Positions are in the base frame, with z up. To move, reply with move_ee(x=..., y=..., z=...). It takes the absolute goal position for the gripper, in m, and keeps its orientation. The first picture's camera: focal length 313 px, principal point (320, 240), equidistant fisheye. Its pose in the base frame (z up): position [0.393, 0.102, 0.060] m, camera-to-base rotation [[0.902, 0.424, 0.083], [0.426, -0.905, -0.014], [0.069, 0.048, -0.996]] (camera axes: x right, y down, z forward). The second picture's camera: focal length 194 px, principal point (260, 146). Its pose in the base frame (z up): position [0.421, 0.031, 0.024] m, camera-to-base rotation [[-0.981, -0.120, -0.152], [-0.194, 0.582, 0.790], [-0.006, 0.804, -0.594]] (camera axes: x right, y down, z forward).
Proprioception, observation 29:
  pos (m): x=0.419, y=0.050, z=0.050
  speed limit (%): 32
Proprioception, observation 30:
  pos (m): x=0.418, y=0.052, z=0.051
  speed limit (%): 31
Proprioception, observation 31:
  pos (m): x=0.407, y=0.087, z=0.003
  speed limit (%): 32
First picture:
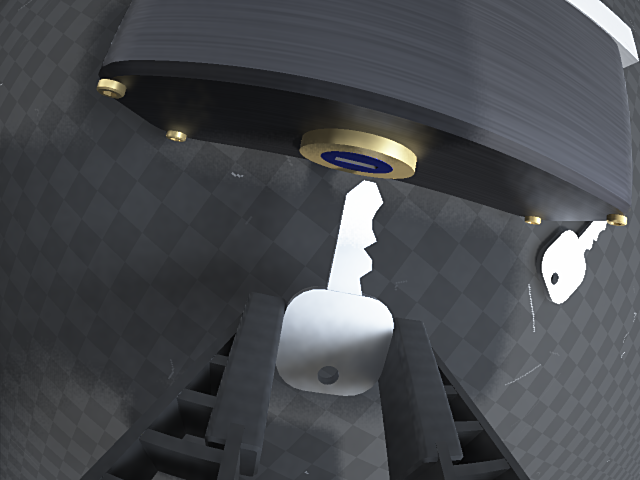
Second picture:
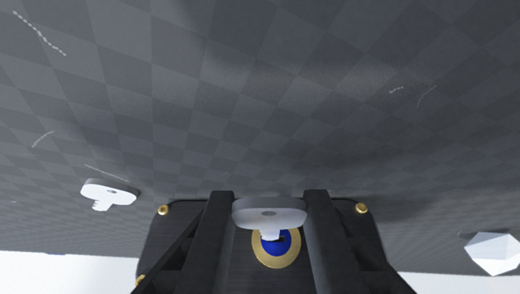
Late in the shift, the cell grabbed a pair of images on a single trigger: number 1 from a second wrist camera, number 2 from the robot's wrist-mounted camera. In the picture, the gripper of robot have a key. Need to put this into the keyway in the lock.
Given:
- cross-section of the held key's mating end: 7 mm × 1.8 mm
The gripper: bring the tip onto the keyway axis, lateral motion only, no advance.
move_ee(x=0.404, y=0.086, z=0.003)

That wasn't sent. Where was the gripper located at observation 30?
x=0.418, y=0.052, z=0.051
